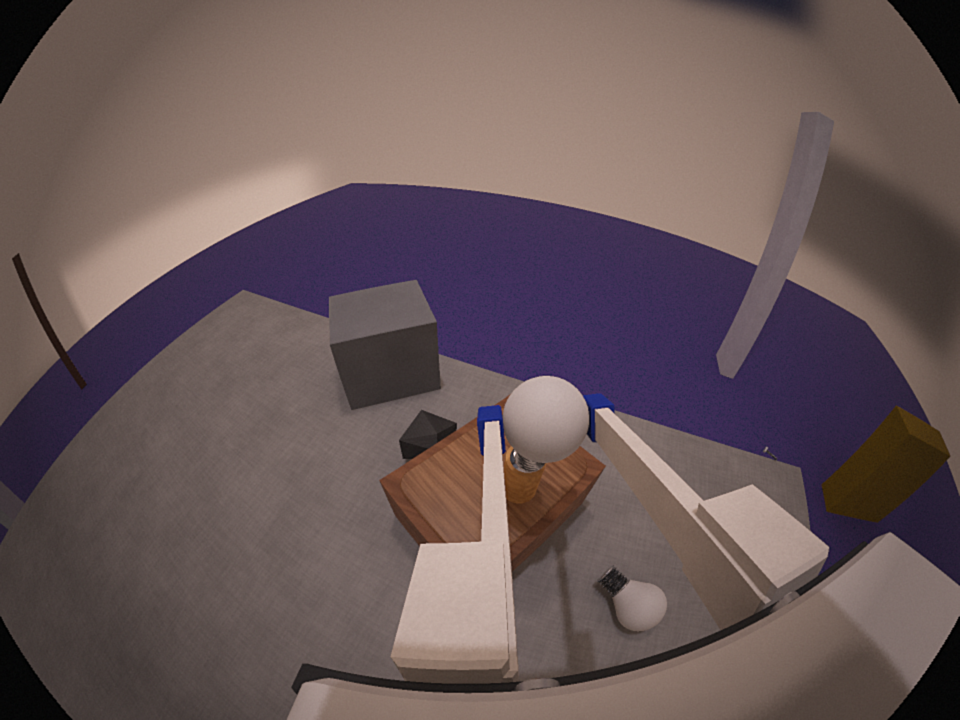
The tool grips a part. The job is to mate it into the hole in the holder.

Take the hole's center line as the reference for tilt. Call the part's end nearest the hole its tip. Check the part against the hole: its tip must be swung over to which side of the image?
Right
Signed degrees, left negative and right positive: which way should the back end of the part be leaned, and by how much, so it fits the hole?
-3°
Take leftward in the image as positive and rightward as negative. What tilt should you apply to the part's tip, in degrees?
-3°
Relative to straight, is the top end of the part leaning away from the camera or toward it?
It leans 8 degrees toward the camera.
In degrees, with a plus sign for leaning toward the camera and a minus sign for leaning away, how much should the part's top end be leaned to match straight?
-8°
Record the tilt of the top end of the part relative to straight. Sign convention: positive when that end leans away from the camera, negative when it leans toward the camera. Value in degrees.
-8°
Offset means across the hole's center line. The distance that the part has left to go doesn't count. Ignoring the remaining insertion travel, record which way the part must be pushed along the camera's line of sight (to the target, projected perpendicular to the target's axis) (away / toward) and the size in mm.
Away, 4.4 mm
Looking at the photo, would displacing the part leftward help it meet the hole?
Yes
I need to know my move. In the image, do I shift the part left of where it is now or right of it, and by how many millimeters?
Left of it, 1.7 mm
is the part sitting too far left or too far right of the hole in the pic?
too far right
